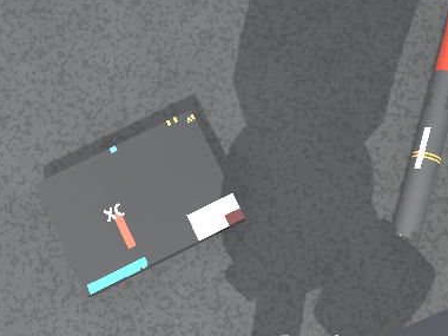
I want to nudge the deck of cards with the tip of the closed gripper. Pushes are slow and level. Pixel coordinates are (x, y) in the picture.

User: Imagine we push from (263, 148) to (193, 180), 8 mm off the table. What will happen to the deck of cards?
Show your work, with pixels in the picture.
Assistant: In the picture, it goes mostly left.
The center of mass is at (141, 203).
The push's line passes through the center of mass.
Pushing left, through the center of mass, slides it with almost no turn.
Answer: It slides along with almost no turn.
